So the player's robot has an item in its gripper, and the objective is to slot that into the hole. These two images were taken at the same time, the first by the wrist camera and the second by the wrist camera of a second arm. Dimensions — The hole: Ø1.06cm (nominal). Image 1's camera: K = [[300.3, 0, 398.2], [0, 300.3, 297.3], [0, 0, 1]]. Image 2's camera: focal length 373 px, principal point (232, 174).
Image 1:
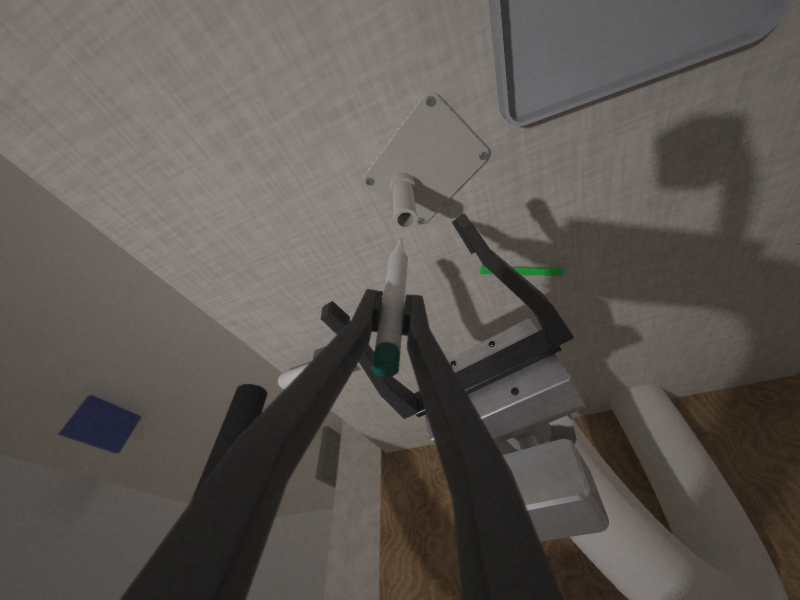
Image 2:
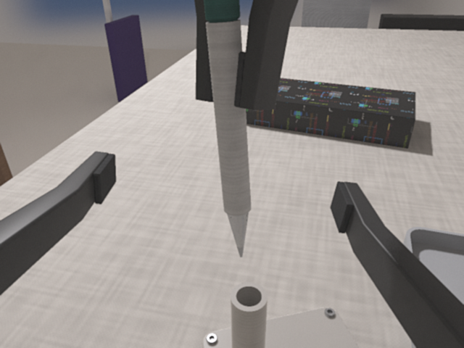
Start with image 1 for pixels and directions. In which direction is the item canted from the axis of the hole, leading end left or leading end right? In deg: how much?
Right, 5 degrees

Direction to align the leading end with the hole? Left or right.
Right

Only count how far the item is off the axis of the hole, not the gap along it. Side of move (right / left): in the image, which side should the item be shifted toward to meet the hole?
Right

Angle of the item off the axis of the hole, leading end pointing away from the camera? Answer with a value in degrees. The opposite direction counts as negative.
2

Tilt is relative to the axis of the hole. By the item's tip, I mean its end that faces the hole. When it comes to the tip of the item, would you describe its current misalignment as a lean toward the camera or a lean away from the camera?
Away

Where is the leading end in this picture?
(401, 238)

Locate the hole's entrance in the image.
(405, 219)

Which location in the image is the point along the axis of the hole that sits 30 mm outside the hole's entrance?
(407, 246)

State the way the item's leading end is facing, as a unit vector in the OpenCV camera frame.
[0.07, -0.66, 0.75]

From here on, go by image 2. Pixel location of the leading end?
(241, 256)

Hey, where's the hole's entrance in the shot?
(248, 296)

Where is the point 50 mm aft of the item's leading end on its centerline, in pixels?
(231, 134)

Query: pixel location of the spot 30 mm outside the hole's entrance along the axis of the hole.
(249, 240)

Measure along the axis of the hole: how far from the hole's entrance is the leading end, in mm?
20.4 mm

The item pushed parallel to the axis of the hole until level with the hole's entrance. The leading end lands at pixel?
(241, 293)

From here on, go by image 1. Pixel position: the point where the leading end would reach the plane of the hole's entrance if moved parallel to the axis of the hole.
(400, 220)

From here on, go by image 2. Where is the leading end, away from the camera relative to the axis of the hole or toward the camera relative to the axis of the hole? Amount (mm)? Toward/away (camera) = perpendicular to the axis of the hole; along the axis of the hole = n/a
Away, 1.5 mm

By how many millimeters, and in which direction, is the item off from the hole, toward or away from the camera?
1.5 mm away from the camera

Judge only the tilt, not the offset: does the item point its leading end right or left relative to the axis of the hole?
Right

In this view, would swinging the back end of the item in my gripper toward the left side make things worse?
Yes

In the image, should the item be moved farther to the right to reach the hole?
Yes

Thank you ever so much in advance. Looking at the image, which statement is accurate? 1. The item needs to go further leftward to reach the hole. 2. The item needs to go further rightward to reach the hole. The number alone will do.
2
